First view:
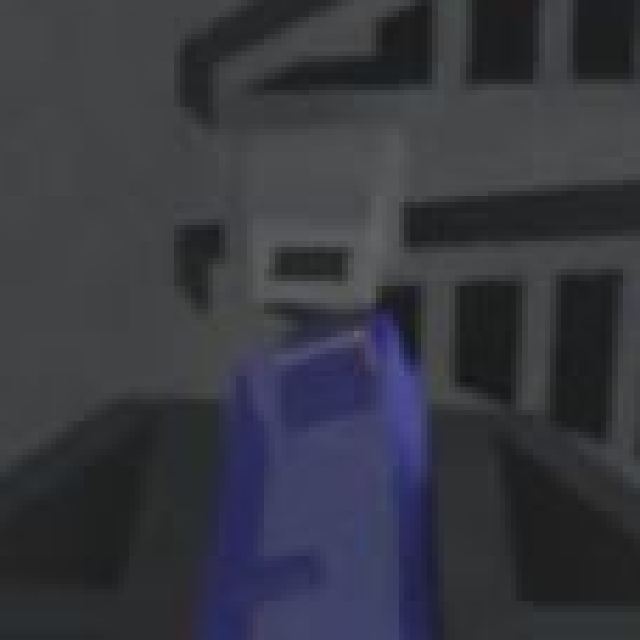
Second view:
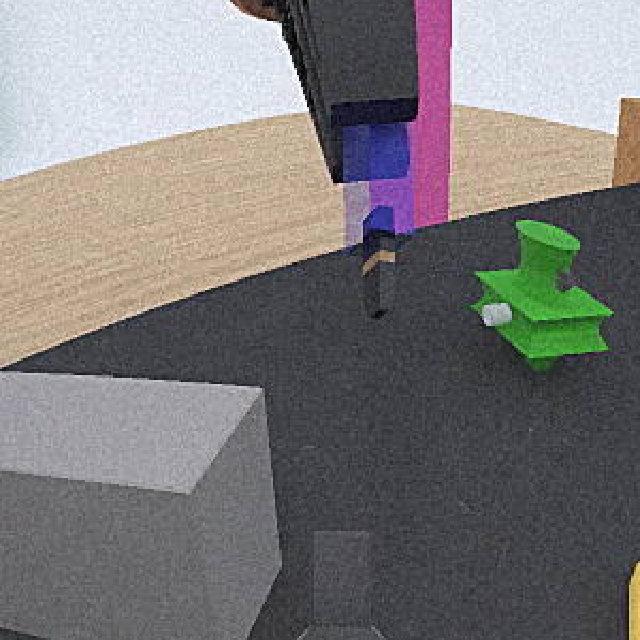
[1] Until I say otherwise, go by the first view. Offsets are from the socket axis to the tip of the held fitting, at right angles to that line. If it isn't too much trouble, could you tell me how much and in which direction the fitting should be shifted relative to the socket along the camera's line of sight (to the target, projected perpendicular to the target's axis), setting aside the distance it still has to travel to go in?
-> 3 mm away from the camera

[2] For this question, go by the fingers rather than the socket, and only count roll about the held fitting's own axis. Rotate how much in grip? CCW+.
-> -21°

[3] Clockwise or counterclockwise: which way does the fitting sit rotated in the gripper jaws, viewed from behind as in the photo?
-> Counterclockwise

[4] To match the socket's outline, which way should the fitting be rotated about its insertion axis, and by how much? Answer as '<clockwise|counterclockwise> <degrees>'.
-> clockwise 21

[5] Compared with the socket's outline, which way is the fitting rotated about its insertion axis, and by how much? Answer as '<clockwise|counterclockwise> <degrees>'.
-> counterclockwise 21

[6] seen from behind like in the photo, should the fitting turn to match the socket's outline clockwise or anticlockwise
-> clockwise

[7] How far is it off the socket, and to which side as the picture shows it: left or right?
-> 1 mm to the right
